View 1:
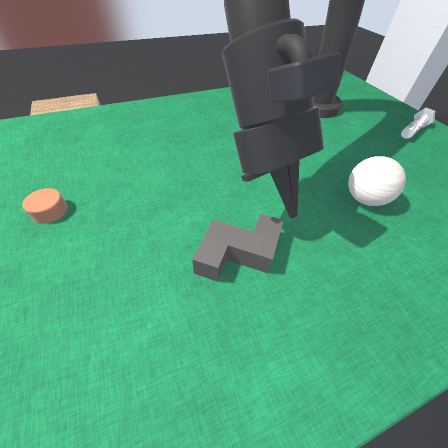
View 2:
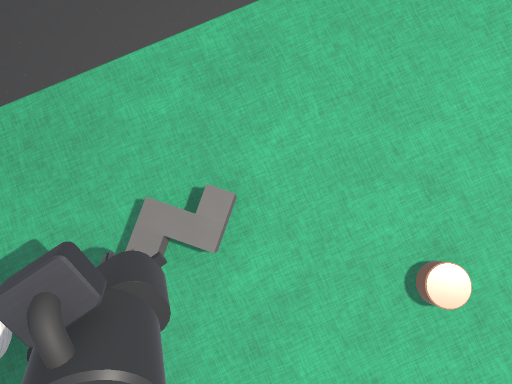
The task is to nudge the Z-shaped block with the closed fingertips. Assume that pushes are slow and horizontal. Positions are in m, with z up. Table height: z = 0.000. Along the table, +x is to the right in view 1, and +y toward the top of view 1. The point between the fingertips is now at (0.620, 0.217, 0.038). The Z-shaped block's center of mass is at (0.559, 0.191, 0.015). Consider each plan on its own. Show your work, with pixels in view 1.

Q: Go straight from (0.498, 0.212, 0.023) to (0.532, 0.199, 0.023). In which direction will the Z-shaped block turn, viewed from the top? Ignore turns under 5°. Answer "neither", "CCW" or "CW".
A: Center of mass: (240, 246)
Path: (188, 226) to (217, 235)
Looking along the push, its line passes 0.001 m right of the center of mass.
That leaves almost no lever to turn it.
Answer: neither

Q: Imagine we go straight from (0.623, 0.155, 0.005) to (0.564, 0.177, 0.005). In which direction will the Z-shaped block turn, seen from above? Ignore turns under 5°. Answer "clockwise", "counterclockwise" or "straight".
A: Center of mass: (240, 246)
Path: (299, 278) to (244, 260)
Looking along the push, its line passes 0.011 m left of the center of mass.
Pushing on the left turns it clockwise.
Answer: clockwise

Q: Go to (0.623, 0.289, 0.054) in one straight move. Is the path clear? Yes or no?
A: Path of the gripper's tip: (293, 217) to (289, 166)
Height above the table: 0.038 m to 0.054 m
Nothing is in the way.
Answer: Yes

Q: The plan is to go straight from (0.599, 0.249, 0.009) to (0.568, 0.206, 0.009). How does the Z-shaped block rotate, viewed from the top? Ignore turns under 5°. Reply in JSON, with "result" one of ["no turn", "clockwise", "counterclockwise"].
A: Center of mass: (240, 246)
Path: (267, 212) to (246, 238)
Looking along the push, its line passes 0.001 m right of the center of mass.
That leaves almost no lever to turn it.
Answer: {"result": "no turn"}

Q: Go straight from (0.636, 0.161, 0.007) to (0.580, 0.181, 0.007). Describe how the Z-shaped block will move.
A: Center of mass: (240, 246)
Path: (310, 273) to (257, 256)
Looking along the push, its line passes 0.002 m left of the center of mass.
That leaves almost no lever to turn it.
Answer: It slides along with almost no turn.
